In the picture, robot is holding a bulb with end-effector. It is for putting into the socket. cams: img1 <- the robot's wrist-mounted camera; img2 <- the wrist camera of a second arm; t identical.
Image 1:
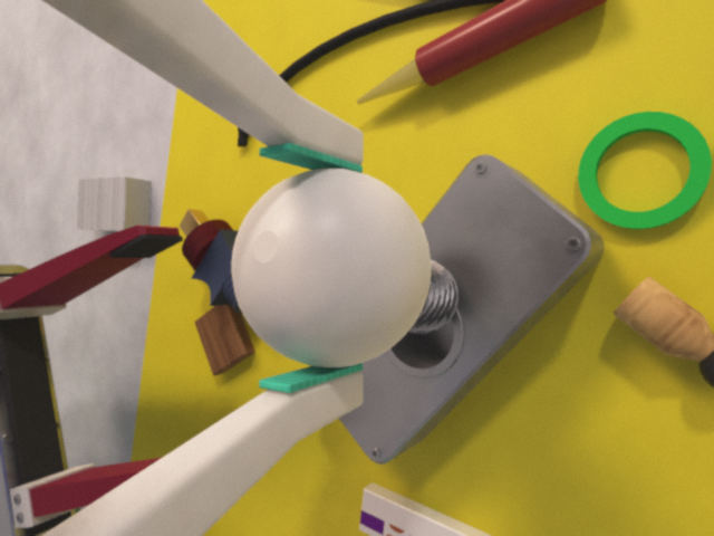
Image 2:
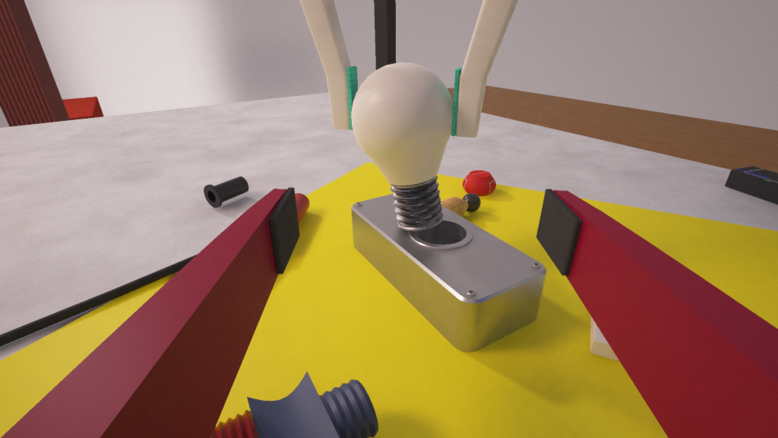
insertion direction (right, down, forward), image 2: [0.02, 0.89, 0.45]
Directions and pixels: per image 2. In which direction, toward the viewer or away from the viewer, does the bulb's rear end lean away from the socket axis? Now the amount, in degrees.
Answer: away, 3°
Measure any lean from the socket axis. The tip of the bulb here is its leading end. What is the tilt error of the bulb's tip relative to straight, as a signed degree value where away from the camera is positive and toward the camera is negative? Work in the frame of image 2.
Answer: -3°
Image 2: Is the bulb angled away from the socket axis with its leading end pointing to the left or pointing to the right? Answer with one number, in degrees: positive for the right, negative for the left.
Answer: 10
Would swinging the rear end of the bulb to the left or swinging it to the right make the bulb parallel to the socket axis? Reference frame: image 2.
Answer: right
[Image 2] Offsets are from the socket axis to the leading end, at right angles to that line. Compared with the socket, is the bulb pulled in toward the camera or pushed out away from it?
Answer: Pushed out
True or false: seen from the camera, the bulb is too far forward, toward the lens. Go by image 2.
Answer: False
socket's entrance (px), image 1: (418, 330)
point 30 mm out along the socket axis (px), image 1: (374, 340)
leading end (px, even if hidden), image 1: (425, 297)
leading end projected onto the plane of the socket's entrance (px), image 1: (428, 297)
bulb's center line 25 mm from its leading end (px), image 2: (413, 178)
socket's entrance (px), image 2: (440, 231)
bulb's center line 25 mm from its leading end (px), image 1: (391, 286)
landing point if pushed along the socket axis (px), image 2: (420, 225)
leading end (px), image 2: (420, 221)
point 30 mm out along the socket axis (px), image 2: (443, 178)
